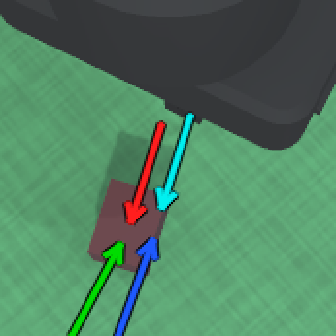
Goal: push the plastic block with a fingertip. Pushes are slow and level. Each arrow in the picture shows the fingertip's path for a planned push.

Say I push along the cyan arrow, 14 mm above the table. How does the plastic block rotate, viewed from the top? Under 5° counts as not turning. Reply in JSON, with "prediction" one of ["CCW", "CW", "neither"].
{"prediction": "CW"}
